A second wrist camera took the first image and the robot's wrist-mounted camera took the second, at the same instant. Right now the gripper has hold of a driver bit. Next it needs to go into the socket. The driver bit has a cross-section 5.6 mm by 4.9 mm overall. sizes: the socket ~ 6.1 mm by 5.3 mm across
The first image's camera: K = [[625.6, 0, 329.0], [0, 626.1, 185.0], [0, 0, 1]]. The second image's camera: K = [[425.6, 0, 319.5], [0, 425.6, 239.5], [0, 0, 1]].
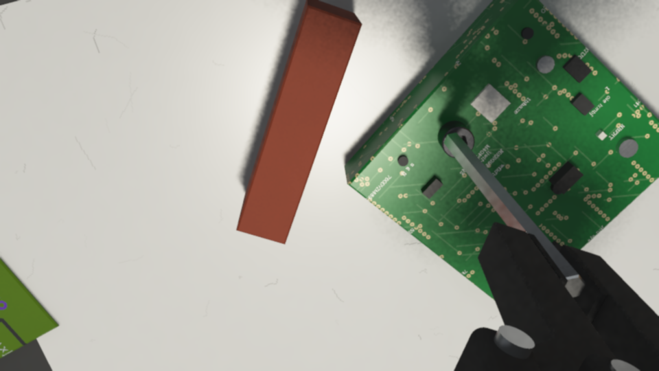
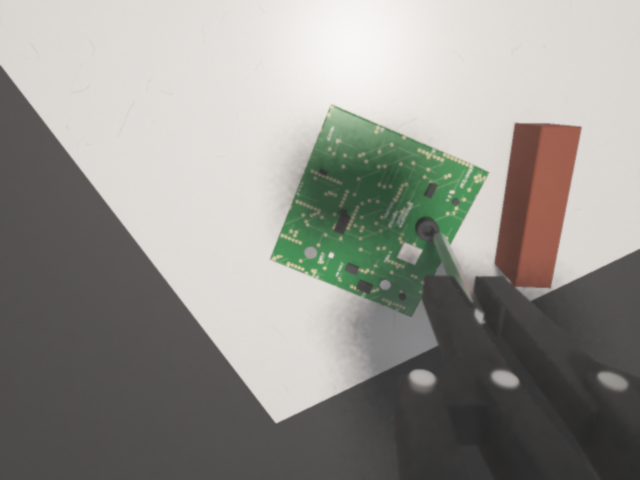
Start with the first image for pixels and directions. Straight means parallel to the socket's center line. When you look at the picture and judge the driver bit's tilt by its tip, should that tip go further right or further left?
The tip should go further right.
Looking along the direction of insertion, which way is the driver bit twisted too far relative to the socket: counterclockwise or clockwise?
counterclockwise
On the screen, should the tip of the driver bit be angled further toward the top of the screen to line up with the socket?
No
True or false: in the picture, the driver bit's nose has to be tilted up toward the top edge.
False
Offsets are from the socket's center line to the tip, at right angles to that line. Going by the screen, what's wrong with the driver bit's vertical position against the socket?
It's high
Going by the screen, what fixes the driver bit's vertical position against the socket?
Bring it lower
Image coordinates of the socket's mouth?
(458, 143)
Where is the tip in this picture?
(452, 140)
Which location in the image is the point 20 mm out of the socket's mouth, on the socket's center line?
(474, 163)
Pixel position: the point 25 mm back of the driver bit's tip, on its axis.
(478, 171)
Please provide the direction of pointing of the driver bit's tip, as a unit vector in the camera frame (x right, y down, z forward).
[-0.10, -0.40, 0.91]
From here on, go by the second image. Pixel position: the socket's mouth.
(428, 231)
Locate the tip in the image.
(439, 237)
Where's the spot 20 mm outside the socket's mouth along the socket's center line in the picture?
(436, 244)
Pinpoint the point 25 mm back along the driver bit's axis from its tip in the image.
(446, 254)
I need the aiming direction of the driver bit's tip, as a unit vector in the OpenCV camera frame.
[0.14, -0.28, 0.95]
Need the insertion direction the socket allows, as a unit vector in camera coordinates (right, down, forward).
[0.07, -0.30, 0.95]
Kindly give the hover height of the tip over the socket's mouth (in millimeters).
6 mm
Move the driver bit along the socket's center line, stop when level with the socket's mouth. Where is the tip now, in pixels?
(436, 234)
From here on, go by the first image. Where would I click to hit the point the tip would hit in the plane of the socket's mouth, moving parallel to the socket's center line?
(448, 135)
